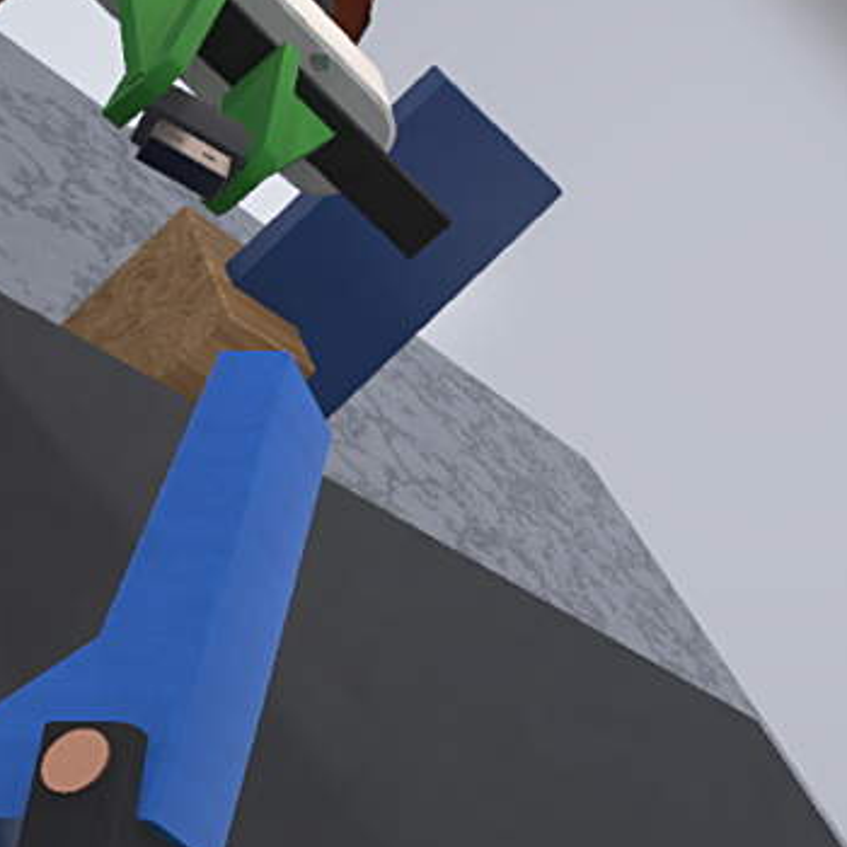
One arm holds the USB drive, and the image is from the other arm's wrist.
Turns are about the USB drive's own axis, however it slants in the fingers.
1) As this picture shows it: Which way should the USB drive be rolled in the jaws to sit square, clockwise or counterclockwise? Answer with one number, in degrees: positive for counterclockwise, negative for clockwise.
-13.6
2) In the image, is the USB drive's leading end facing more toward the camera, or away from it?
toward
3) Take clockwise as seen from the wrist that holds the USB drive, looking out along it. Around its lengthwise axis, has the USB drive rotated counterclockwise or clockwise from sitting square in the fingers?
clockwise
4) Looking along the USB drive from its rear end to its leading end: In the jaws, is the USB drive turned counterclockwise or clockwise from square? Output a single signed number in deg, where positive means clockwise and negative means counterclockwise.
13.6
